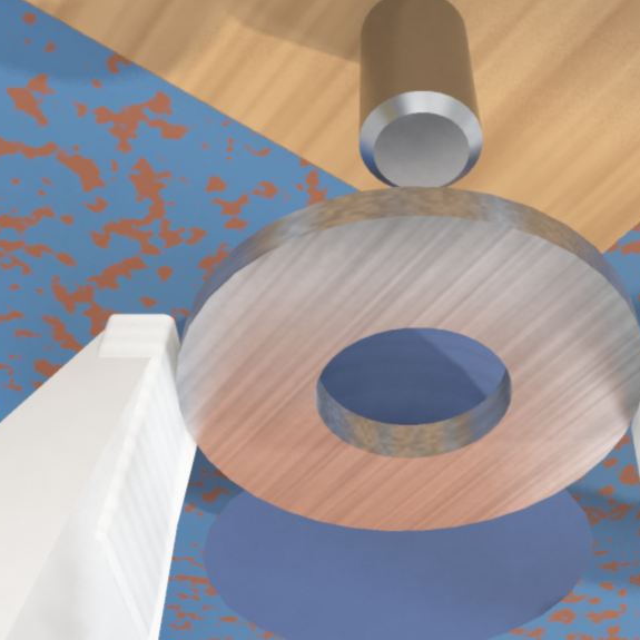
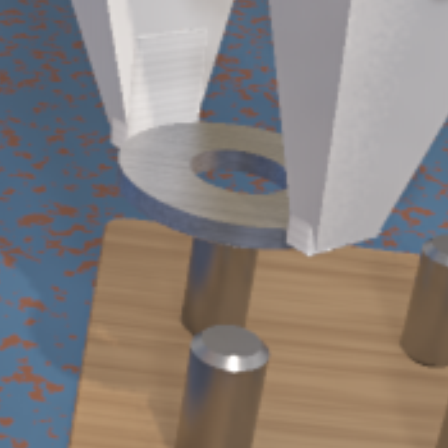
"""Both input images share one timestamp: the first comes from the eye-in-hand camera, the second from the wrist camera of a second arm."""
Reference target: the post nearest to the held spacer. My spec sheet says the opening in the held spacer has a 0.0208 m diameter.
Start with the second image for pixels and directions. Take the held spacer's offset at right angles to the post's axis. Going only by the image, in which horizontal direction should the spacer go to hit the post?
Rightward

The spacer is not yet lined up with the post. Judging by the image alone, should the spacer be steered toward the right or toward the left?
Toward the right
